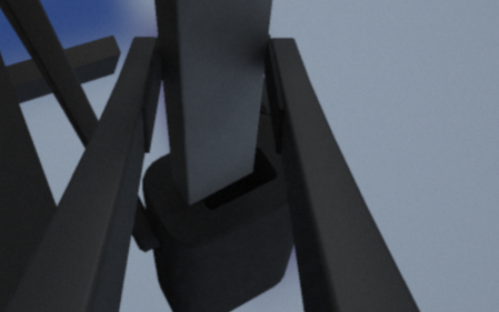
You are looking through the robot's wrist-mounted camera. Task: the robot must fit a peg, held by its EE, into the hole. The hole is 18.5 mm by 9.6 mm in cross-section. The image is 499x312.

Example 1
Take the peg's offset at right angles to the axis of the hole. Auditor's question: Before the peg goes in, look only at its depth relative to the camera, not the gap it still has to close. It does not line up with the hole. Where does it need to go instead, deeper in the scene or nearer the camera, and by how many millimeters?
Deeper in the scene, 1.1 mm

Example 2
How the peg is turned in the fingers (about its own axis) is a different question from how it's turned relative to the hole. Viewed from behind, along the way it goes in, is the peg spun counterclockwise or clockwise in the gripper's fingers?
counterclockwise

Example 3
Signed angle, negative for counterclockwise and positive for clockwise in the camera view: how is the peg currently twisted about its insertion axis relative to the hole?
-2°

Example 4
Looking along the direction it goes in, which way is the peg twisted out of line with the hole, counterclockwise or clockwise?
It's twisted 2° counterclockwise out of line.

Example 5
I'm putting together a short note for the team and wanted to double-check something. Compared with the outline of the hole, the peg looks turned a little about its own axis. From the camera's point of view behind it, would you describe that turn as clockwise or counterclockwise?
Counterclockwise

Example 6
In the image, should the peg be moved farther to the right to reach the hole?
Yes
